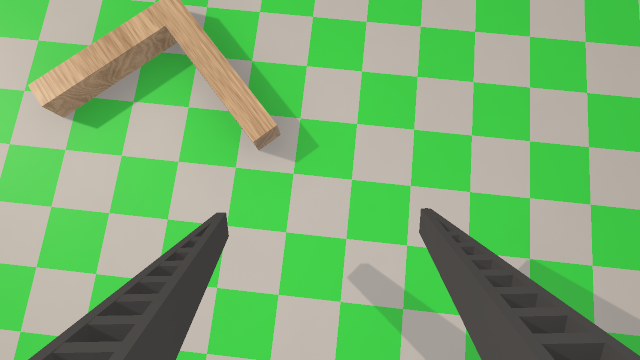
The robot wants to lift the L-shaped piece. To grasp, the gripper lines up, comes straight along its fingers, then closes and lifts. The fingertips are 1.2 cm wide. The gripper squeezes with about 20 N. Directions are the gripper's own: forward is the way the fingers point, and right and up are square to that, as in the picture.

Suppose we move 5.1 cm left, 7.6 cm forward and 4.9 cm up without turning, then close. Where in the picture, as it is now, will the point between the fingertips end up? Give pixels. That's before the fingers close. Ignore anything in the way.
[238, 97]

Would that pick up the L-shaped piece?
Yes.

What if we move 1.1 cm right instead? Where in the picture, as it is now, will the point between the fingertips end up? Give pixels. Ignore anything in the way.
[347, 222]

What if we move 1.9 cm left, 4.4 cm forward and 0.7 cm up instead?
[288, 178]
